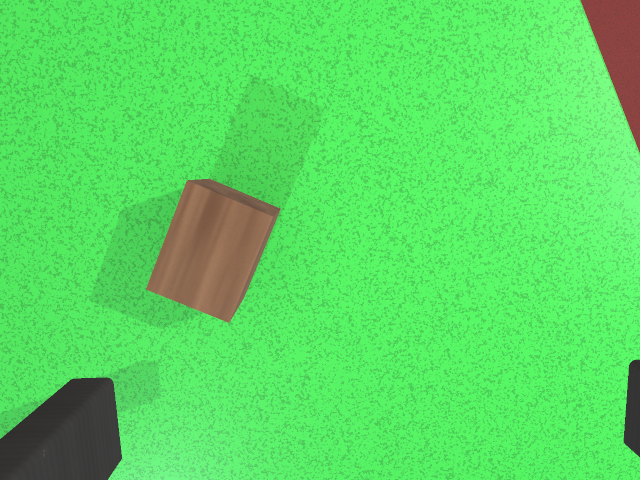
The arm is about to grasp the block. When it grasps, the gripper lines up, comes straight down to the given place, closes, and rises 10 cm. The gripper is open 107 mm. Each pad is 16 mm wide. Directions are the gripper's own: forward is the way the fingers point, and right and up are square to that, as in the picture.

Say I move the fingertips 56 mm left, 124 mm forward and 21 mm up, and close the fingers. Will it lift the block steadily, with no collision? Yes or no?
Yes
